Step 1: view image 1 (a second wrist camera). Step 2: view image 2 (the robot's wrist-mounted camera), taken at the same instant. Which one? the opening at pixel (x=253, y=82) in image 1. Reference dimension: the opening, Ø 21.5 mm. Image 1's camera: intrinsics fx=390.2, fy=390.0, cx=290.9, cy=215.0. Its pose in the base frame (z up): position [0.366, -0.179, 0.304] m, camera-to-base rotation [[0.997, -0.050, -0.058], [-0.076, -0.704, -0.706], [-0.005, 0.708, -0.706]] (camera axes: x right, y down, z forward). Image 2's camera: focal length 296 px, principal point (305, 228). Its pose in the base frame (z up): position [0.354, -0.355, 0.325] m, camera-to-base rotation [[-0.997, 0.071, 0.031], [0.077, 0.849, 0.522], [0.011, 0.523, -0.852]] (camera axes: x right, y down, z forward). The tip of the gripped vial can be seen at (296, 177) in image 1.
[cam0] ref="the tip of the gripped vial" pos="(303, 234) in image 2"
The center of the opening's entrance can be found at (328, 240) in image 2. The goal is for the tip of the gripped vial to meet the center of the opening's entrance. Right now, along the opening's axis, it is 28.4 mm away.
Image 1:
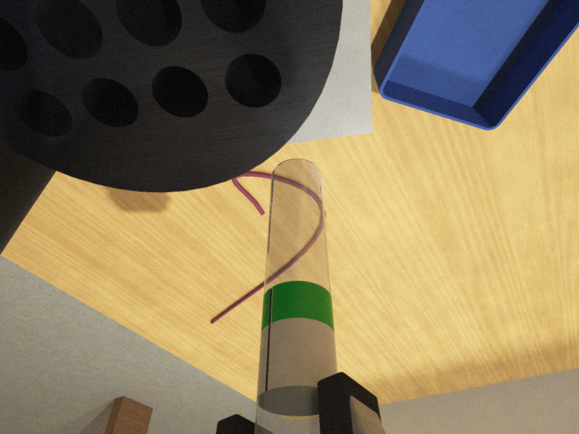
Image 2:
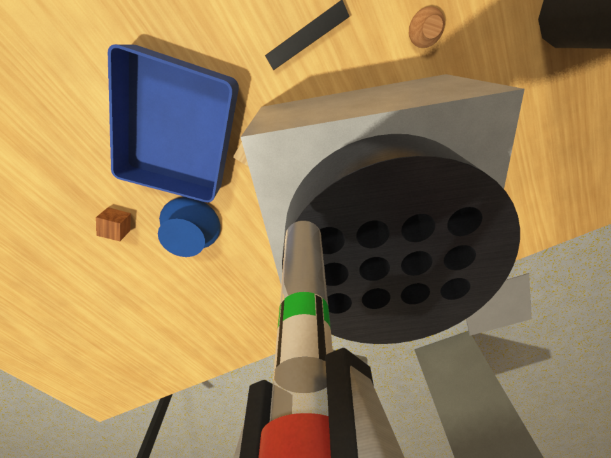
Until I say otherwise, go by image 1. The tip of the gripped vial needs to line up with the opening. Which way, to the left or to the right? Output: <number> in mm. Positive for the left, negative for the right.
18.5

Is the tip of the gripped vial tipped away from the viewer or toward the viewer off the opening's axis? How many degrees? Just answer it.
0 deg

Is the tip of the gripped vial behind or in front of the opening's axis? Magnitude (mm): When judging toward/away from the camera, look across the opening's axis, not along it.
Behind, 21.5 mm

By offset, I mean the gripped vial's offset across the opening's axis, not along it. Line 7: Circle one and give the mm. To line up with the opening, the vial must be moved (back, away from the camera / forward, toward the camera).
Forward, toward the camera, 21.5 mm
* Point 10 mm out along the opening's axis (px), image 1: (251, 95)
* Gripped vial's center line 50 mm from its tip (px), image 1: (297, 291)
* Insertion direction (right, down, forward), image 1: [0.01, -0.71, 0.71]
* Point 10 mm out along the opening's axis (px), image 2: (329, 249)
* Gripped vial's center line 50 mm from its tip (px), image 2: (303, 304)
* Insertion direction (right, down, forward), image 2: [-0.01, -0.52, 0.85]
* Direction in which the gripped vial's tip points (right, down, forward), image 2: [-0.01, -0.52, 0.85]
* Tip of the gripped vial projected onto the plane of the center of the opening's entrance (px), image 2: (303, 210)
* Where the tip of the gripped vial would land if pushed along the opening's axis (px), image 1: (296, 134)

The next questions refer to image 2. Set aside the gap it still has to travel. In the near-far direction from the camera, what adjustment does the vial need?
Move it farther from the camera.

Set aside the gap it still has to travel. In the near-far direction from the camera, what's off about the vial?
It's too near the camera.

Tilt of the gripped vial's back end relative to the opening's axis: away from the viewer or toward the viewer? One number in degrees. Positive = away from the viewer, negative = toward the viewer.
0

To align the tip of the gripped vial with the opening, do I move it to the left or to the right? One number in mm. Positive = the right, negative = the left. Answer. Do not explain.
14.5

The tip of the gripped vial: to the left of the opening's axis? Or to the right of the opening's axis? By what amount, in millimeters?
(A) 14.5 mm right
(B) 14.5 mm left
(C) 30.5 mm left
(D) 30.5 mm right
B
